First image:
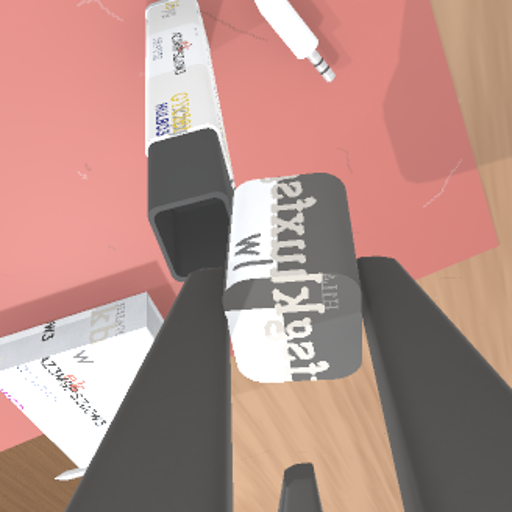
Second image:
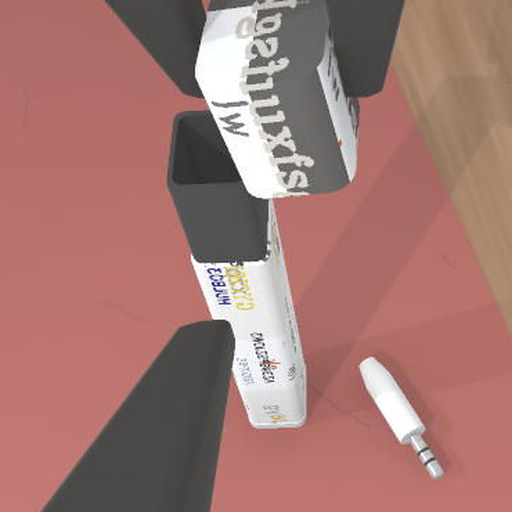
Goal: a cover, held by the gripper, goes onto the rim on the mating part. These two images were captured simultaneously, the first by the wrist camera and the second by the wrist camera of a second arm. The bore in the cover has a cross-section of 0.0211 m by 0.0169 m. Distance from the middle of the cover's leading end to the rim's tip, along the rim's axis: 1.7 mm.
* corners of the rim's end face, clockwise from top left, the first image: (144, 210), (225, 188), (248, 266), (175, 284)
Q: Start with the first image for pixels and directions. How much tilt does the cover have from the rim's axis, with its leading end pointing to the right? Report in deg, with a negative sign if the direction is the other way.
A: 9
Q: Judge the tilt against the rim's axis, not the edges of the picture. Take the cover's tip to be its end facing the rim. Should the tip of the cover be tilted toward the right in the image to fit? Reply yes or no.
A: no
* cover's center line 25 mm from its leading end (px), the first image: (294, 330)
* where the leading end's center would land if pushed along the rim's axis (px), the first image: (290, 224)
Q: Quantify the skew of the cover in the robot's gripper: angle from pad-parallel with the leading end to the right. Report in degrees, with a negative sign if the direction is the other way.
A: 4
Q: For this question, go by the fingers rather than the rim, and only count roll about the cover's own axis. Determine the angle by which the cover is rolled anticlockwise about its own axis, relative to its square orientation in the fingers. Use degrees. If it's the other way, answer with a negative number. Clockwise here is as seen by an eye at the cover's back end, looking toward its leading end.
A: 4
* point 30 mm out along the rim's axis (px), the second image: (173, 11)
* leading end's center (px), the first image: (291, 230)
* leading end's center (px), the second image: (303, 144)
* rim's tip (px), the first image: (198, 239)
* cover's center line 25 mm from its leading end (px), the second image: (264, 32)
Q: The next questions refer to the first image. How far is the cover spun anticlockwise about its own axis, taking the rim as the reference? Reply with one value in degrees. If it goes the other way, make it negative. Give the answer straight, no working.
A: -4
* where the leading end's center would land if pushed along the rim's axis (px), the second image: (304, 151)
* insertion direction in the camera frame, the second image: [0.03, 0.50, 0.87]
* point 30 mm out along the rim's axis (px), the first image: (210, 362)
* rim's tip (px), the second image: (210, 148)
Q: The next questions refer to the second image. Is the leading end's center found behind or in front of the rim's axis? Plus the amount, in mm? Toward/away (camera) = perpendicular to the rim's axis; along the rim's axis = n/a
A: in front, 4.9 mm
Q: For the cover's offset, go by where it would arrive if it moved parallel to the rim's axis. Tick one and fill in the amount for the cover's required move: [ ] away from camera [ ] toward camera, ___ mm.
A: Away from camera, 4.9 mm
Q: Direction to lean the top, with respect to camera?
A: Toward the camera.
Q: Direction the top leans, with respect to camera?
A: Away from the camera.
